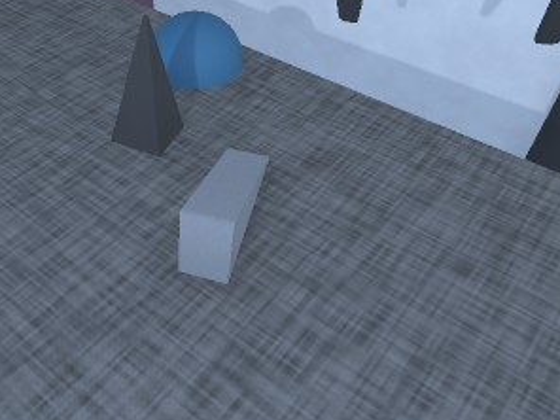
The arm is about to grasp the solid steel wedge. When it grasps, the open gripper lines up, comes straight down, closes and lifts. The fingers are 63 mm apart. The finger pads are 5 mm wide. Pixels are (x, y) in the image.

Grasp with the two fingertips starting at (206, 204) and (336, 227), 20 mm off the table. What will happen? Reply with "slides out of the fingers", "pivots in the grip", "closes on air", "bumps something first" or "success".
bumps something first
